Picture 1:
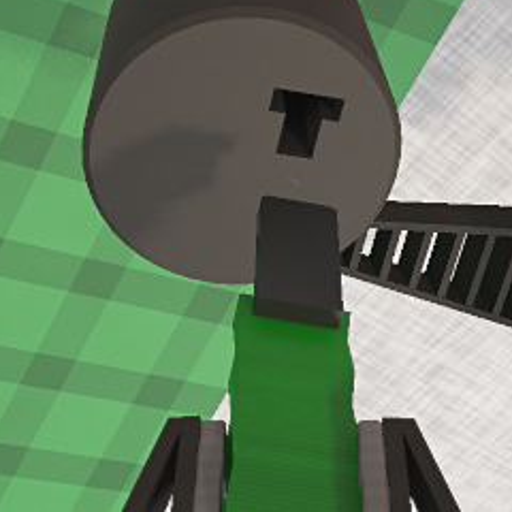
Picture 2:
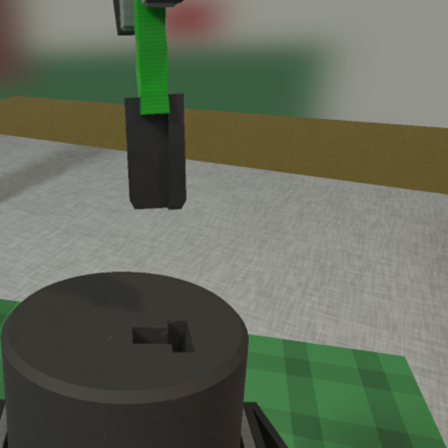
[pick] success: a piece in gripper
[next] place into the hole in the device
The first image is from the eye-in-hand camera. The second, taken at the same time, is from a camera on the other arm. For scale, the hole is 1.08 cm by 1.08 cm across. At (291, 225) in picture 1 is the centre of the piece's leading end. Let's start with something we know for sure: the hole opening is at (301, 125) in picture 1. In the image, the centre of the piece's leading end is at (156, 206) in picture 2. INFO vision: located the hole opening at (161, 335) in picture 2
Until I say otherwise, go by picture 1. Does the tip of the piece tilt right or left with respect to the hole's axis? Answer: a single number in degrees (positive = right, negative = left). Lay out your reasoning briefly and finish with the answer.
Tip at (291, 225)
30 mm back along its center line: (291, 419)
If it were straight, that would be at (316, 409)
The difference has a component of 26.4 px left
At about 10.11 px/mm, that's 26.4 / 10.11 = 2.6 mm
Its tail end leans asin(2.6 / 30) = 5° that way, so its tip points right
Answer: 5

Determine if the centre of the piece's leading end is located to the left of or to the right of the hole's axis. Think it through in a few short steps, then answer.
Tip at (291, 225), hole at (301, 125)
Gap along the axis ≈ 23.8 mm
Pushed straight in, it lands at (278, 129)
Its miss has a component of 23.8 px left
Scale that way ≈ 6.68 px/mm
Offset = 23.8 / 6.68 = 3.6 mm
Answer: left

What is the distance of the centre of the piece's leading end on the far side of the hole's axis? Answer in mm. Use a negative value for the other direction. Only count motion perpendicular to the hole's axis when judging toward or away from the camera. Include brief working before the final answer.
Picture 1: tip at (291, 225), hole at (301, 125)
Picture 2: tip at (156, 206), hole at (161, 335)
Let g be the gap along the axis, d the offset away from picture 1's camera, and s the offset to the right in picture 1
s ≈ -3.6 mm
In picture 1 it looks 12.1 mm out along the axis: 0.51 g + 0.86 d + 0.02 s = 12.1
In picture 2 it looks 22.1 mm out along the axis: 0.86 g - 0.23 d - 0.46 s = 22.1
Solving: g = 23.8 mm, d = 0.0 mm
Answer: 0.0

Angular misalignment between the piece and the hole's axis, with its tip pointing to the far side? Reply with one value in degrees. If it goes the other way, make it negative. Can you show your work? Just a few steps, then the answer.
Tip at (291, 225)
30 mm back along its center line: (291, 419)
If it were straight, that would be at (316, 409)
The difference has a component of 6.6 px to the far side
At about 7.82 px/mm, that's 6.6 / 7.82 = 0.8 mm
Its tail end leans asin(0.8 / 30) = 2° that way, so its tip points to the near side
Answer: -2
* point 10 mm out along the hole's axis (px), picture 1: (308, 161)
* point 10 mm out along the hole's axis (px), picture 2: (162, 285)
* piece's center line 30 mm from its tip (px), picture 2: (149, 31)
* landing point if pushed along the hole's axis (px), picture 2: (153, 326)

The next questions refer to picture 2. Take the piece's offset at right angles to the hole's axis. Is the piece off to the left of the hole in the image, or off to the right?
It's off to the left.

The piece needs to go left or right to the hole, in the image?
Right
